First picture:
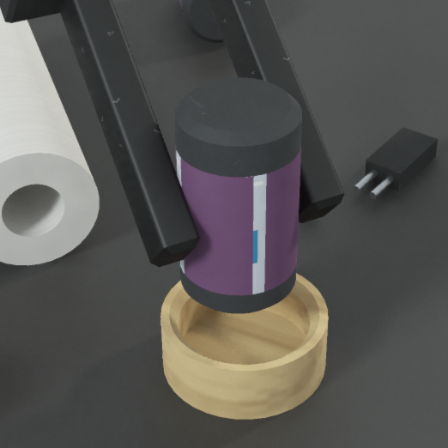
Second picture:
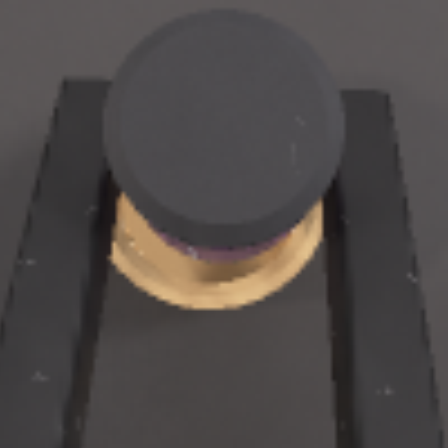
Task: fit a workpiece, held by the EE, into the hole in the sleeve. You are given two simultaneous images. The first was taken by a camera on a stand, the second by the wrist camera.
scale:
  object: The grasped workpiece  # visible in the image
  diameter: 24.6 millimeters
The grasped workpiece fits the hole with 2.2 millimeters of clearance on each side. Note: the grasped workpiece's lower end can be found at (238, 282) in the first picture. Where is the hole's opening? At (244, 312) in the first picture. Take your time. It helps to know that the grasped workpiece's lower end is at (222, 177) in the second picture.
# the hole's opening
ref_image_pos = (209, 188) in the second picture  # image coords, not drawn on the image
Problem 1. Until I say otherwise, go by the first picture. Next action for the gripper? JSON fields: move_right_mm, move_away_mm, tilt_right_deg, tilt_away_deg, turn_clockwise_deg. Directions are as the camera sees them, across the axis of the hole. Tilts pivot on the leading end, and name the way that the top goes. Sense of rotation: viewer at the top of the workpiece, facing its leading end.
{"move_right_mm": 1.3, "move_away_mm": 1.3, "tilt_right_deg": 0, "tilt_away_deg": 0, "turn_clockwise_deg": 0}
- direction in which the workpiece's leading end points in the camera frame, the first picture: [0.00, 0.82, 0.57]
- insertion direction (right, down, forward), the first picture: [0.00, 0.82, 0.57]
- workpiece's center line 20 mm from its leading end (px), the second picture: (222, 157)
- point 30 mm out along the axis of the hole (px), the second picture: (208, 160)
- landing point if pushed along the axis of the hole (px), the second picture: (221, 185)
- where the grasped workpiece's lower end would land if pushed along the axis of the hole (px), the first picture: (238, 316)
